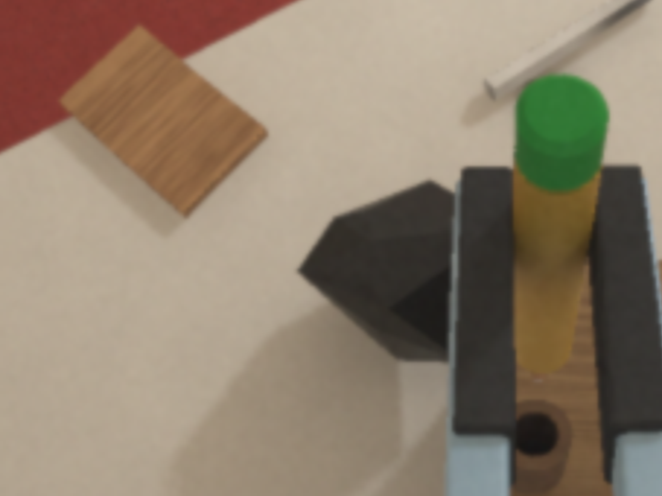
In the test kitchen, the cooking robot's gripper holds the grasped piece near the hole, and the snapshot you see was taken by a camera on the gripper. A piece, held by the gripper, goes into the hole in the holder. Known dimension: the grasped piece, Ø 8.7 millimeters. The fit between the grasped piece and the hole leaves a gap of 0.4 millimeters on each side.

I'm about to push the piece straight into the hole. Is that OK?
Yes. It's lined up and straight, so push it straight in.

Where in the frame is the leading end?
(538, 380)

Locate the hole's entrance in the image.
(534, 434)

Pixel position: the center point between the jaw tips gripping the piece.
(550, 200)

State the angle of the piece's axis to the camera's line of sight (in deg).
15

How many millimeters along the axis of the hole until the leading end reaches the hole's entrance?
Can't tell exactly when looking along the axis: roughly 32 to 56 mm. A look from the side would help.

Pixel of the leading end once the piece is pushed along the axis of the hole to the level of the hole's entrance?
(534, 432)

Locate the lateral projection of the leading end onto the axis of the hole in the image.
(539, 381)

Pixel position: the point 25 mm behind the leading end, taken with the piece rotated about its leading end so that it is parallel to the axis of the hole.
(542, 336)
